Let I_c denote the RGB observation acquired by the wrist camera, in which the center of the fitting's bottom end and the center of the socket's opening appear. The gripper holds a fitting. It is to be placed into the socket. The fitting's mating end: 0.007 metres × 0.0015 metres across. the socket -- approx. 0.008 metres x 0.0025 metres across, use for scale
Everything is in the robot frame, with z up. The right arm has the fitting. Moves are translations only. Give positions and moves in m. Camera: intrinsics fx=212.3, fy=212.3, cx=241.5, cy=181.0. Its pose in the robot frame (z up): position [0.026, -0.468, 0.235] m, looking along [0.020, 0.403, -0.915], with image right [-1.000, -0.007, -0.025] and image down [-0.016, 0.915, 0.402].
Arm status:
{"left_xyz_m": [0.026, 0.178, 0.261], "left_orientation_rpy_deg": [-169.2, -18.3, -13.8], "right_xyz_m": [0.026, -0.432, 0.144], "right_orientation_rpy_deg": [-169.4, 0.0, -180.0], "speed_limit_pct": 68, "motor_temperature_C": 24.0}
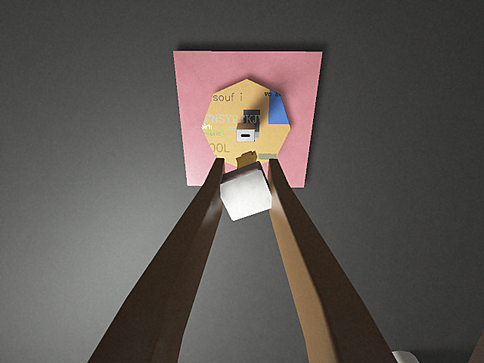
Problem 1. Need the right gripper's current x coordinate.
0.026 m
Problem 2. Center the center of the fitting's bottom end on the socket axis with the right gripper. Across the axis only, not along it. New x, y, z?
[0.027, -0.432, 0.144]
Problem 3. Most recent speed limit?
68%
